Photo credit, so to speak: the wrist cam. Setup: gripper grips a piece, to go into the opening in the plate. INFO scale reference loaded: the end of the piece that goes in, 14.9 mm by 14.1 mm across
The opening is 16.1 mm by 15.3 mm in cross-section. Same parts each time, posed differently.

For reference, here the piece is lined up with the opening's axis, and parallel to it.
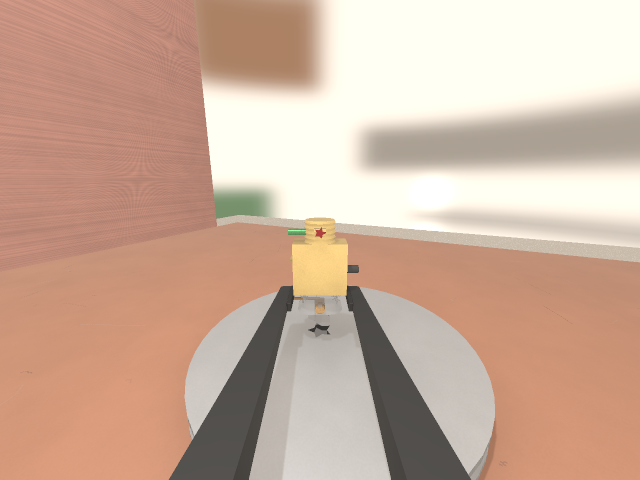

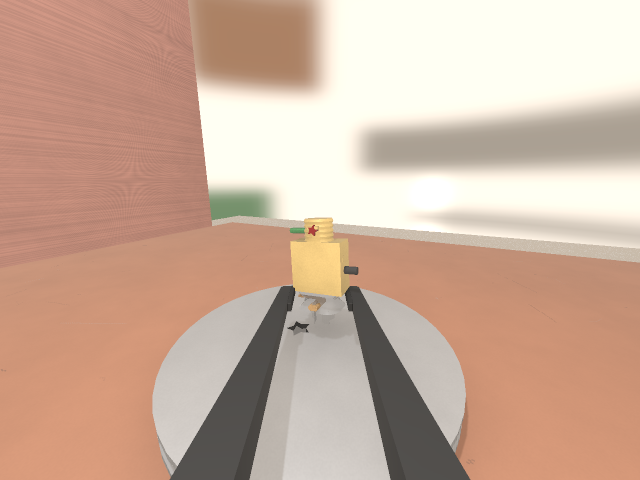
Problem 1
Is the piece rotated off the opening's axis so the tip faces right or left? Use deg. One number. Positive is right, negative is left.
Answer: 2.4
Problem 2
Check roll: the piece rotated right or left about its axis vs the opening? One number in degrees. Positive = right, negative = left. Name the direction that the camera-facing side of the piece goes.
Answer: -24.3
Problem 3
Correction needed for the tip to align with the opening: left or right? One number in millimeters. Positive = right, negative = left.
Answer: -15.7
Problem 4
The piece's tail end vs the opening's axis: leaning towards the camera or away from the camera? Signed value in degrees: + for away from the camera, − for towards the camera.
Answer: 4.8
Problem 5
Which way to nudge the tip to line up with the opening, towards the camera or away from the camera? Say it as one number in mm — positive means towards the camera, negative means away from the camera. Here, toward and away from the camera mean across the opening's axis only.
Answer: -1.7
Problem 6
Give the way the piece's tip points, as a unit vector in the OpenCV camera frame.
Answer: [0.05, 0.99, 0.16]

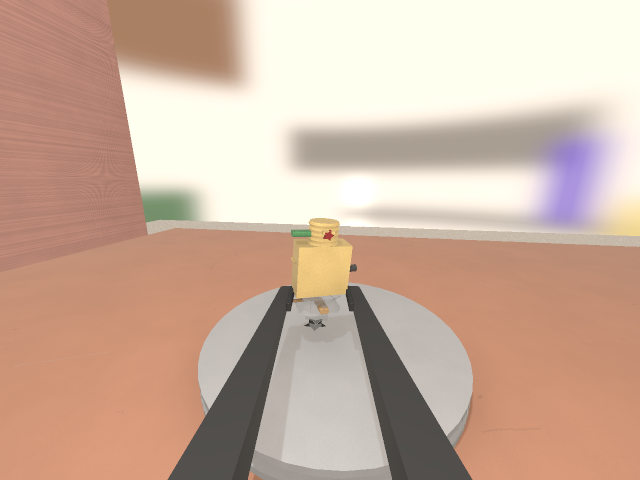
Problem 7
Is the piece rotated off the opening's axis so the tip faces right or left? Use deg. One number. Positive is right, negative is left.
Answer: -4.5
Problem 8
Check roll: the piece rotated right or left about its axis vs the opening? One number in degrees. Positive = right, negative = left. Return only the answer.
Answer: 1.8
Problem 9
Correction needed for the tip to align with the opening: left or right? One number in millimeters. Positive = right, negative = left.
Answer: -0.7
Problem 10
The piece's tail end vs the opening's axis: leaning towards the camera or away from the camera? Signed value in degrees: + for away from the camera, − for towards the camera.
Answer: -3.3
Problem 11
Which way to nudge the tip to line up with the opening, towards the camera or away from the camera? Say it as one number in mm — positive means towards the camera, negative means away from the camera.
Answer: -9.9
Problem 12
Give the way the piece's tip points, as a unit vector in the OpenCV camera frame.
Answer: [-0.08, 0.95, 0.30]
